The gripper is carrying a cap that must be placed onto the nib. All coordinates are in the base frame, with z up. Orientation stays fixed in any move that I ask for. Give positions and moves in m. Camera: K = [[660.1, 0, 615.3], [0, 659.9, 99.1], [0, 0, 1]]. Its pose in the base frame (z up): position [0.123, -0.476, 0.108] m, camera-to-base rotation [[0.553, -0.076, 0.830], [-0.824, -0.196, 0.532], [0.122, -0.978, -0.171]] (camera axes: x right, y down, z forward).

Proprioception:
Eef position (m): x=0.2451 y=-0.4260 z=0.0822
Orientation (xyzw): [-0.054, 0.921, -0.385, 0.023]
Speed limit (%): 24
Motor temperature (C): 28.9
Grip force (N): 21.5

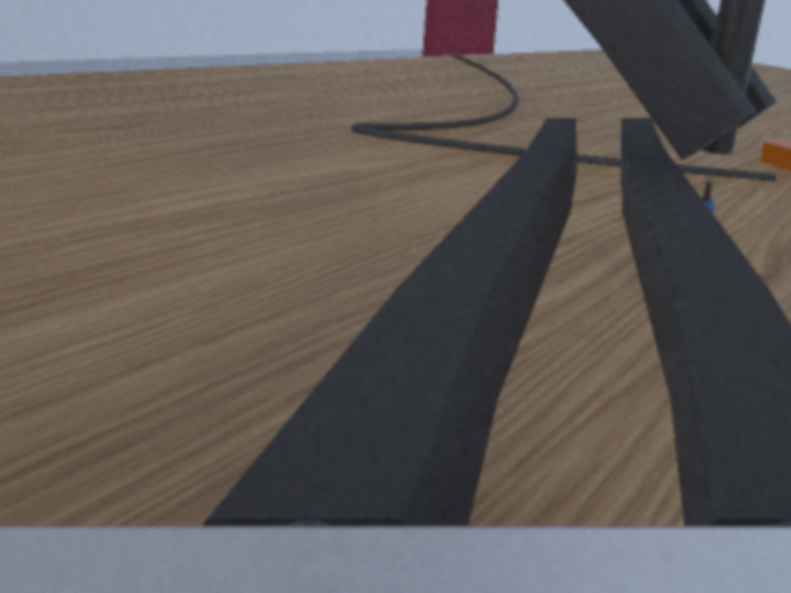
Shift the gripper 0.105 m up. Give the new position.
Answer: x=0.2451 y=-0.4260 z=0.1872
